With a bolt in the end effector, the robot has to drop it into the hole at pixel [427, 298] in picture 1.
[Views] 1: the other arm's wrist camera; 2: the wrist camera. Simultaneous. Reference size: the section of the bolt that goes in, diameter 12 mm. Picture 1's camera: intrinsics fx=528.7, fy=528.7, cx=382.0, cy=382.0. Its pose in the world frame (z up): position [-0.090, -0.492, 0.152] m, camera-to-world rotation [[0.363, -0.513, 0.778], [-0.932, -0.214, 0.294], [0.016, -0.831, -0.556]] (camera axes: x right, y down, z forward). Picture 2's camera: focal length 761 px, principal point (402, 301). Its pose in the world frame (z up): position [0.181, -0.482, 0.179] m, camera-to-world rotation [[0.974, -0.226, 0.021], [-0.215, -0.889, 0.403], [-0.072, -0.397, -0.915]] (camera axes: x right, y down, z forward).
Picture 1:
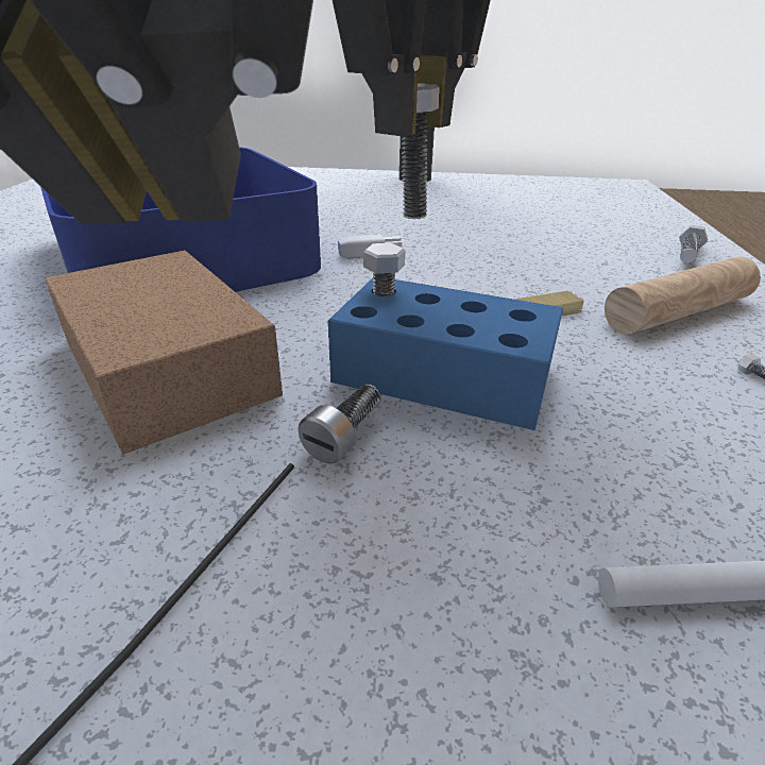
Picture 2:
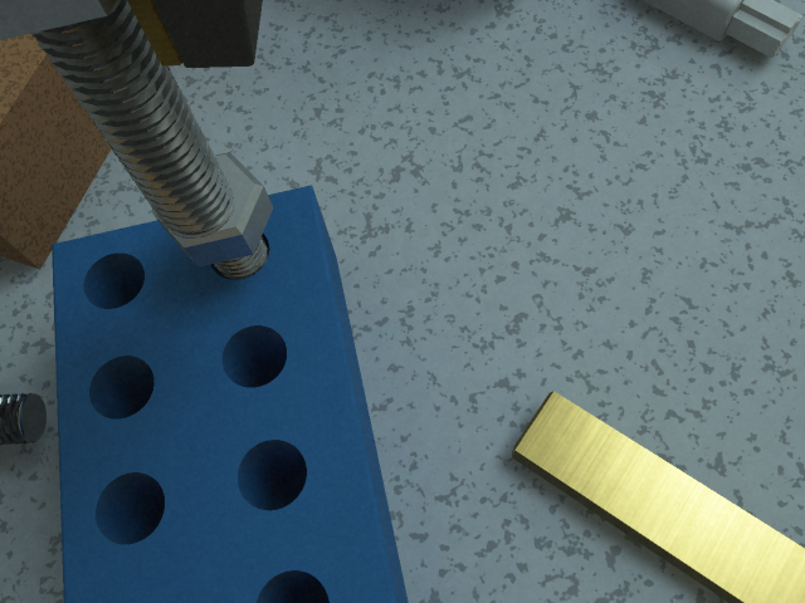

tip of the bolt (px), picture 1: (415, 215)
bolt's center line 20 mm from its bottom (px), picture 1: (414, 172)
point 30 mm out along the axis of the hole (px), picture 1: (431, 242)
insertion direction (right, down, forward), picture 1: [-0.02, 0.83, 0.56]
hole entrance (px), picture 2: (254, 356)
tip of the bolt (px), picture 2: (199, 208)
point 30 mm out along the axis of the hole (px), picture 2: (209, 295)
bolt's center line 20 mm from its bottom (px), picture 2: (150, 126)
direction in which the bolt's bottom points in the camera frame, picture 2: [0.09, 0.44, 0.89]
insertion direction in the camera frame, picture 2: [0.07, 0.40, 0.91]
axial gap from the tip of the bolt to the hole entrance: 40.6 mm
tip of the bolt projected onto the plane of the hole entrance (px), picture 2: (261, 308)
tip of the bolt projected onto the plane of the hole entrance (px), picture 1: (411, 293)
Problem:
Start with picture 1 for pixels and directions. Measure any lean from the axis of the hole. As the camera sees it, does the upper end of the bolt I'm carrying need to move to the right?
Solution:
Yes
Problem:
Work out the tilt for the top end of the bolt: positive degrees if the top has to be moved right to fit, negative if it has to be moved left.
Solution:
+3°
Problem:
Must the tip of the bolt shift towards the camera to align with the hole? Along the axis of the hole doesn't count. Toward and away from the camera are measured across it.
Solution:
yes
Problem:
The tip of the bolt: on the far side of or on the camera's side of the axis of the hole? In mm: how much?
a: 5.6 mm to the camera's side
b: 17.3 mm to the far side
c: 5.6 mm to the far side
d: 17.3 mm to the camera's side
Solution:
c
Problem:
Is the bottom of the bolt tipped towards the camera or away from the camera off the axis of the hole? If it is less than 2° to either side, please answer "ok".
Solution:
ok
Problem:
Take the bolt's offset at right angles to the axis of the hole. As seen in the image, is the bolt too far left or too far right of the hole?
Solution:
Too far left
